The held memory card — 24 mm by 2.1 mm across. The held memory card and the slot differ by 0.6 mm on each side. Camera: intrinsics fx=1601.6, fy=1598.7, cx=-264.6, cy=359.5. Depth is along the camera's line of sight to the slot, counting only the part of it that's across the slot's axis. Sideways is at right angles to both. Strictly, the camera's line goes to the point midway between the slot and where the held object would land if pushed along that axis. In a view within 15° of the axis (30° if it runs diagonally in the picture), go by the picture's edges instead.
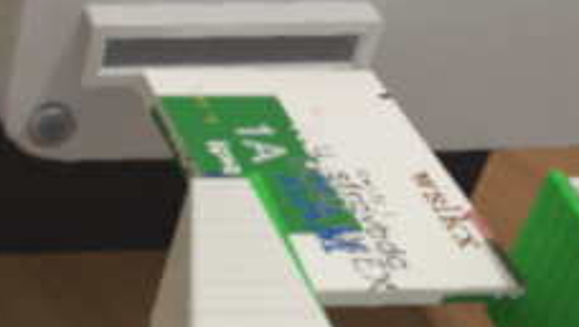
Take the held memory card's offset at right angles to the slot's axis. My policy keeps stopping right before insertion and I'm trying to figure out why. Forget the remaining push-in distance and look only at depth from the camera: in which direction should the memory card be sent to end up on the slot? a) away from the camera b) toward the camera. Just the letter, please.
b
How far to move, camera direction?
3.4 mm toward the camera.
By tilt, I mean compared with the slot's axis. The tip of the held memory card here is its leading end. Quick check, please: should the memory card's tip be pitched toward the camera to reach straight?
No
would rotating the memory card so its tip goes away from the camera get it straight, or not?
yes
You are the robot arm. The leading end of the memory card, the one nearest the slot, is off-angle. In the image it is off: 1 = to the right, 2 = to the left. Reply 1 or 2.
2
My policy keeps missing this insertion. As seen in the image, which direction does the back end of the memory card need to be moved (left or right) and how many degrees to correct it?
Left, 2 degrees
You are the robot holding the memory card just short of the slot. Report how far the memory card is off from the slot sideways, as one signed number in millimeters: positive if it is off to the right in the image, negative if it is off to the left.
+0.7 mm
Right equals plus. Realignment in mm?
-0.7 mm
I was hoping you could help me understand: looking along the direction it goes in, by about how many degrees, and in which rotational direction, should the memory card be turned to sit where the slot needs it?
4° counterclockwise
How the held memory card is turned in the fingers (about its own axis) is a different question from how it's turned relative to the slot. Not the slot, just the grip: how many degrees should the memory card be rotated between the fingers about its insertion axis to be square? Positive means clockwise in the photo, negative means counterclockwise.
-4°
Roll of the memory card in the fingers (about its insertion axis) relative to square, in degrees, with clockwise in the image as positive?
4°
